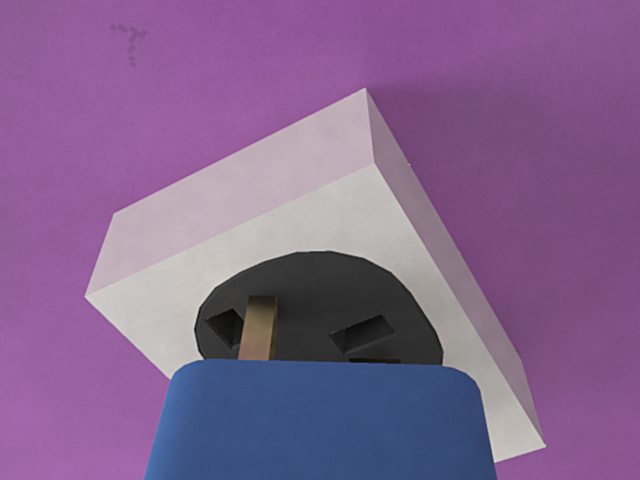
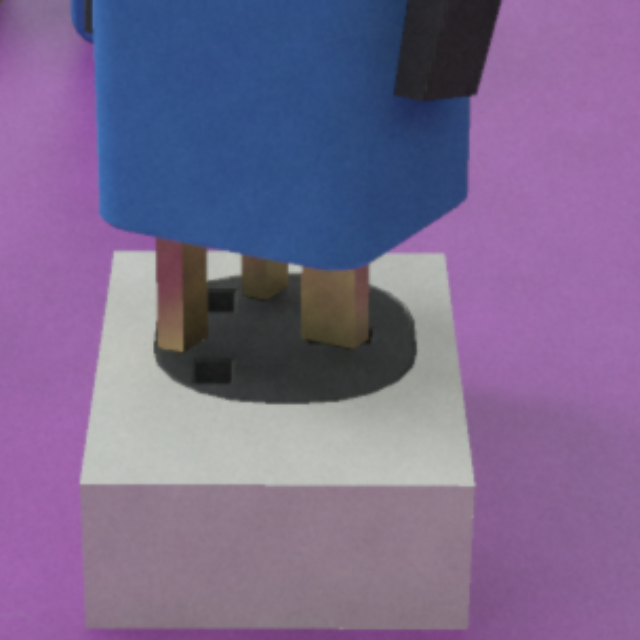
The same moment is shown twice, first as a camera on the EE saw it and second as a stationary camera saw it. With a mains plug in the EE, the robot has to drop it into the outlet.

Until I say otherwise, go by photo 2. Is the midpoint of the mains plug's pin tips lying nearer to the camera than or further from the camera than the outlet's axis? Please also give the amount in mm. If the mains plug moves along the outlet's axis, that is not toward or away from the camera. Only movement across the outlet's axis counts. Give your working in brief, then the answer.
Photo 2: tip at (285, 331), outlet at (285, 335)
Photo 1: tip at (326, 364), outlet at (321, 351)
Let g be the gap along the axis, d the offset away from photo 2's camera, and s the offset to the right in photo 2
s ≈ 0.0 mm
In photo 2 it looks 0.5 mm out along the axis: 0.9 g + 0.44 d = 0.5
In photo 1 it looks 2.0 mm out along the axis: 0.73 g - 0.6 d - 0.33 s = 2.0
Solving: g = 1.4 mm, d = -1.7 mm
=> nearer, 1.7 mm

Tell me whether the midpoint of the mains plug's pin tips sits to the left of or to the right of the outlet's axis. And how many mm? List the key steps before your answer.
Tip at (285, 331), outlet at (285, 335)
Gap along the axis ≈ 1.4 mm
Pushed straight in, it lands at (285, 340)
Its miss has a component of 0.3 px to the right
Scale that way ≈ 7.38 px/mm
Offset = 0.3 / 7.38 = 0.0 mm
=> 0.0 mm

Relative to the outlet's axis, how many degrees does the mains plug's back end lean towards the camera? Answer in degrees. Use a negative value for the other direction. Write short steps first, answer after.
If it were straight, the mains plug would be seen about 64° from end-on
It's seen about 68° from end-on
Its back end leans 68 - 64 = 4° further from the camera, so its tip points nearer to the camera
=> -4

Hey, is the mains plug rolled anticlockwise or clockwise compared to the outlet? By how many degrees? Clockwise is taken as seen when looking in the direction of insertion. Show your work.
Across its tip, its midline runs from (212, 316) to (361, 347)
Matched to the outlet, that would run from (200, 331) to (371, 331)
So it's rolled about 29° clockwise
=> clockwise, 29°
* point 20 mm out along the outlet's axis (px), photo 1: (321, 459)
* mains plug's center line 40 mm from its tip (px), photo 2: (286, 41)
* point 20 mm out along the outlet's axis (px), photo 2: (286, 198)
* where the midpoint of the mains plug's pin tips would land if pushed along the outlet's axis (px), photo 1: (326, 357)

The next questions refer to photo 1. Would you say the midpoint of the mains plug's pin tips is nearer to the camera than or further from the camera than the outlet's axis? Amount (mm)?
further, 1.5 mm
